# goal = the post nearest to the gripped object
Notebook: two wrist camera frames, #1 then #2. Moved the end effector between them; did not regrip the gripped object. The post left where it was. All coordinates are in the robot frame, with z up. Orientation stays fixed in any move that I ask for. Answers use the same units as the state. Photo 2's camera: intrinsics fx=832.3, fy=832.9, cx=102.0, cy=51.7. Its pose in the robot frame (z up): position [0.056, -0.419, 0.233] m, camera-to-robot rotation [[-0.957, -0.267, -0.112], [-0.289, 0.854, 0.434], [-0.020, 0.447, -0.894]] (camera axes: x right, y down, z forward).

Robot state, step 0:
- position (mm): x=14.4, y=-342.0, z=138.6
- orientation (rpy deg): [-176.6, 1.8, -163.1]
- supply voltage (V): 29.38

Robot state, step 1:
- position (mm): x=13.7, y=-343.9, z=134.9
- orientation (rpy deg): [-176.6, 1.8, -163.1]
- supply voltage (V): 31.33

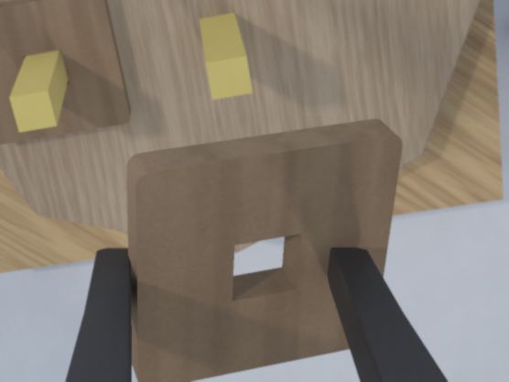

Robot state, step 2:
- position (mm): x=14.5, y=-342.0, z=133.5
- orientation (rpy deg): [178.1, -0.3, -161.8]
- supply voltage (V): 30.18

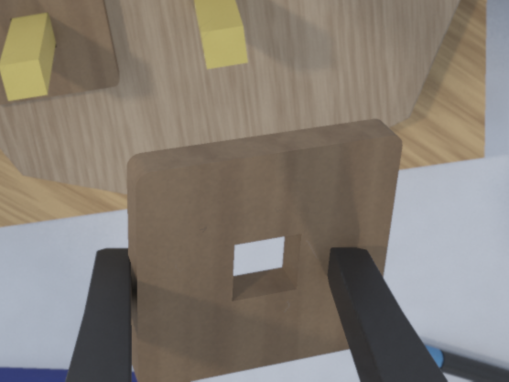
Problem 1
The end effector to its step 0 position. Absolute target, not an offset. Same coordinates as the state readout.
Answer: x=14.4, y=-342.0, z=138.6
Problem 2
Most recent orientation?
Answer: [178.1, -0.3, -161.8]
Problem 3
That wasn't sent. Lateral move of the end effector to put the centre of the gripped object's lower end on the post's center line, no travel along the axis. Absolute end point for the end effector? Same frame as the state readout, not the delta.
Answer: x=10.5, y=-341.9, z=133.5
